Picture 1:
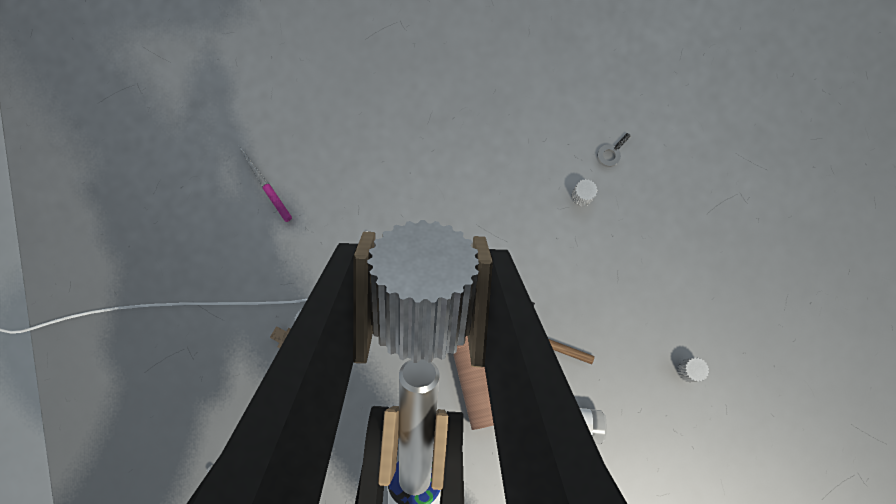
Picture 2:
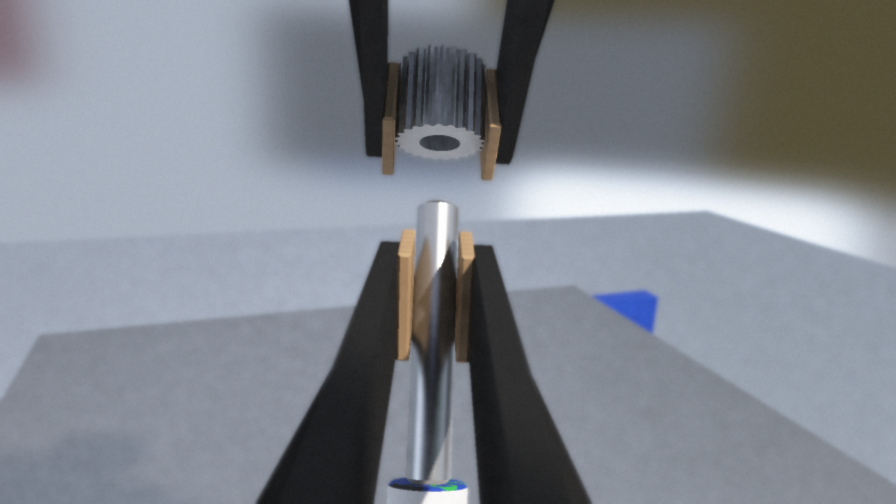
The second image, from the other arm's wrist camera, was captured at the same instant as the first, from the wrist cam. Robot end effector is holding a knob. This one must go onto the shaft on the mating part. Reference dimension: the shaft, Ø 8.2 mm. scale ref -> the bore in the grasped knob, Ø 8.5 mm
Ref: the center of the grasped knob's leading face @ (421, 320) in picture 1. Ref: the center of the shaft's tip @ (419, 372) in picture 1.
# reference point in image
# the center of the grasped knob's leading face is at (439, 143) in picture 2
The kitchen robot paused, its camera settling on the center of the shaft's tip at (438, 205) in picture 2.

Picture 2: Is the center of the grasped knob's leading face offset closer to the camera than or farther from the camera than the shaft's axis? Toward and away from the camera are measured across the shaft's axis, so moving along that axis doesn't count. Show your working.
Picture 2: leading end at (439, 143), shaft at (438, 205)
Picture 1: leading end at (421, 320), shaft at (419, 372)
Let g be the gap along the axis, d the offset away from picture 2's camera, and s the offset to the right in picture 2
s ≈ -0.1 mm
In picture 2 it looks 12.7 mm out along the axis: 0.95 g - 0.3 d = 12.7
In picture 1 it looks 9.6 mm out along the axis: 0.53 g + 0.84 d - 0.04 s = 9.6
Solving: g = 14.2 mm, d = 2.5 mm
Final answer: Farther
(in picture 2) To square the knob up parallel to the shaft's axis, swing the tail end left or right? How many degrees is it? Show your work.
Leading end at (439, 143)
10 mm back along its center line: (441, 98)
If it were straight, that would be at (441, 98)
The difference has a component of 0.1 px right
At about 4.75 px/mm, that's 0.1 / 4.75 = 0.0 mm
Its tail end leans asin(0.0 / 10) = 0° that way
Final answer: 0°
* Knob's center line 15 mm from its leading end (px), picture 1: (423, 266)
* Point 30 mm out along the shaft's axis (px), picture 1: (423, 274)
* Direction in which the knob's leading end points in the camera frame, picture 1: [-0.06, 0.69, 0.73]
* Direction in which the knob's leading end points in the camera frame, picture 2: [-0.03, 0.97, -0.22]
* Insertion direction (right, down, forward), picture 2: [-0.03, 0.97, -0.22]
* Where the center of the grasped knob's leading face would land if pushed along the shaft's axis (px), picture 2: (437, 208)
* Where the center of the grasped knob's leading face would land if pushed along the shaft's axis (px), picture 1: (419, 362)
